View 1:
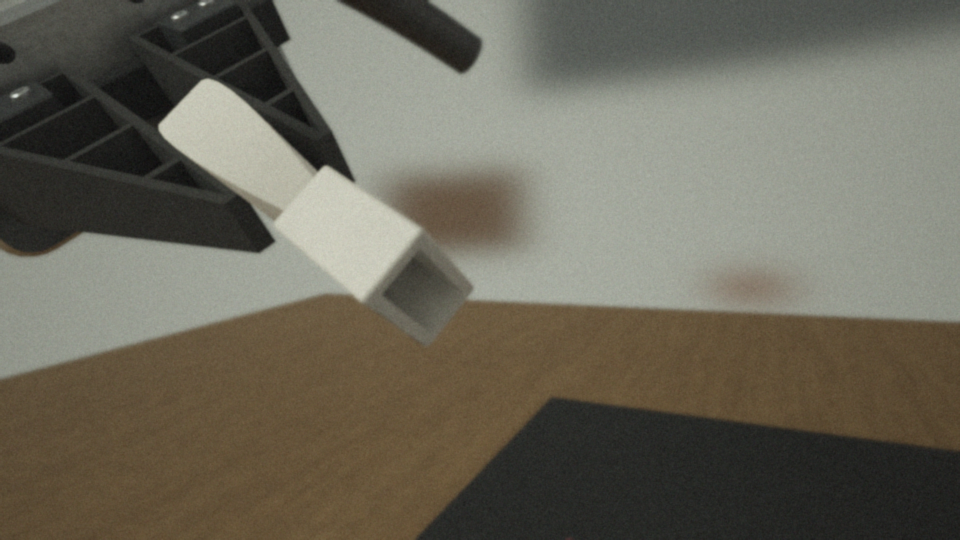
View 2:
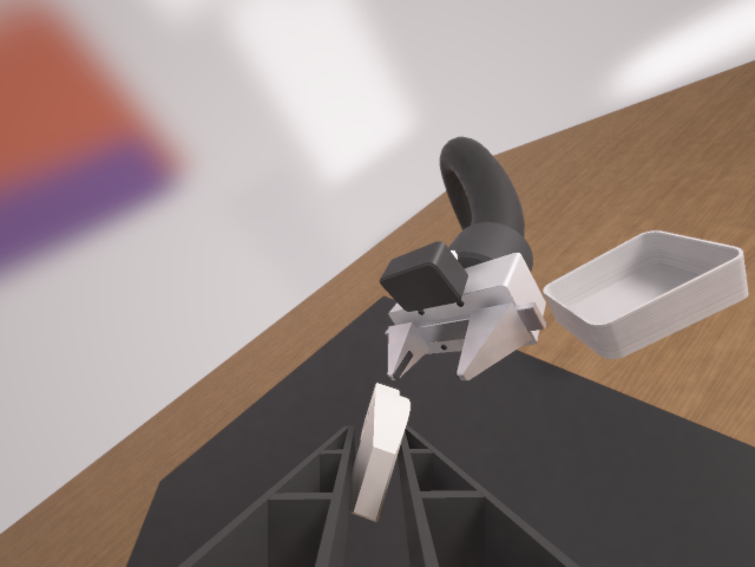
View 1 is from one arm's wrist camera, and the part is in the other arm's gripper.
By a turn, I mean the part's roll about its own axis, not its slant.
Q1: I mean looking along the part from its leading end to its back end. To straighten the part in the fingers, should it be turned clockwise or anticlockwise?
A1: Clockwise
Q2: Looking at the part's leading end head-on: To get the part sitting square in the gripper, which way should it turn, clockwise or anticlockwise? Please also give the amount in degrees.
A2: 18 degrees clockwise
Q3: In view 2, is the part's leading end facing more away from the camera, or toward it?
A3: Away
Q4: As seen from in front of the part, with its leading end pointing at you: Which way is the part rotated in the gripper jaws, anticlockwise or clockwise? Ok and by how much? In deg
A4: 18 degrees anticlockwise
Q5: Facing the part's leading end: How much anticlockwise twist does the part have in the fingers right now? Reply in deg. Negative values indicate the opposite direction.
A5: 18
